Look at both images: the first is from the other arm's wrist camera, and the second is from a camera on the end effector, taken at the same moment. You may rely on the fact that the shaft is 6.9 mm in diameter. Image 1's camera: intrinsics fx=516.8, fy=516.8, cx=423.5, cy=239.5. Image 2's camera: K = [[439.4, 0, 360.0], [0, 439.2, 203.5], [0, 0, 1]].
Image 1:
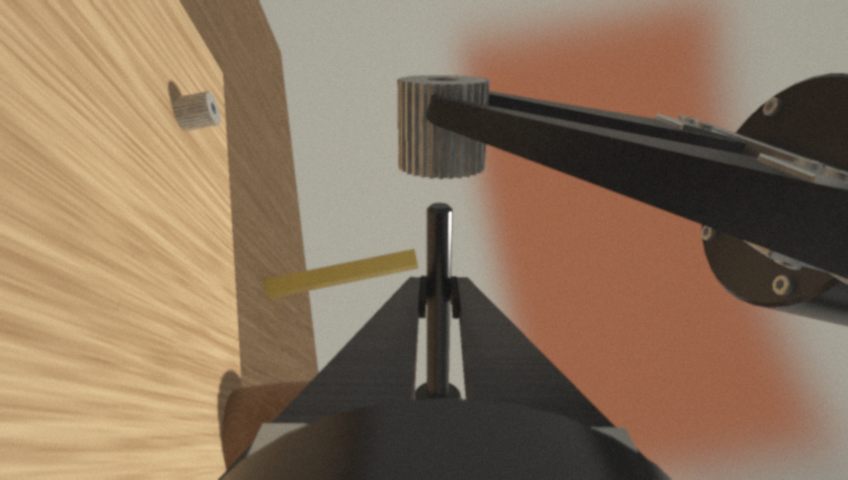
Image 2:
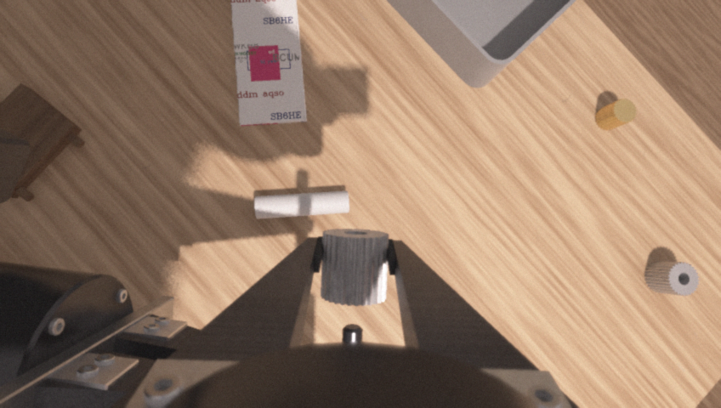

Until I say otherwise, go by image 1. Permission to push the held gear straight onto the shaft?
Yes. It's lined up and straight, so slide it straight on.
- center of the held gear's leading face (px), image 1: (441, 167)
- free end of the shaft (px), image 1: (439, 205)
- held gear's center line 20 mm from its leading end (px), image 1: (443, 84)
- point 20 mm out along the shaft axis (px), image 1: (440, 127)
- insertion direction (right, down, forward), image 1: [0.00, 0.92, 0.39]
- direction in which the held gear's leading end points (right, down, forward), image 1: [-0.01, 0.92, 0.39]
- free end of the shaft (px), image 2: (352, 326)
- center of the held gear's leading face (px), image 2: (353, 296)
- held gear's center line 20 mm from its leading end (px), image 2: (355, 236)
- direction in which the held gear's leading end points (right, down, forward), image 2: [-0.04, 1.00, 0.07]
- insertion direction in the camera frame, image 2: [-0.04, 1.00, 0.06]
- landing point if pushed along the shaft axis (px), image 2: (352, 326)
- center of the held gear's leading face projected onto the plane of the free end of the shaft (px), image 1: (440, 205)
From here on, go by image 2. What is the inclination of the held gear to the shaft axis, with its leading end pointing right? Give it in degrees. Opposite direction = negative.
0
